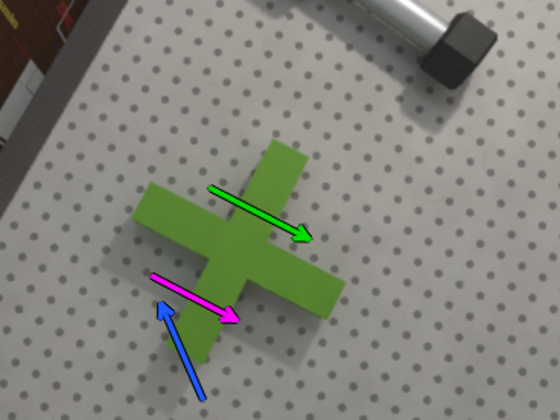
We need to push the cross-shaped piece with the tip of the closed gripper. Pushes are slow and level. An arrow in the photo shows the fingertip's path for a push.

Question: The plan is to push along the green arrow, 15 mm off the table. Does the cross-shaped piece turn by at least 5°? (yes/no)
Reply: yes
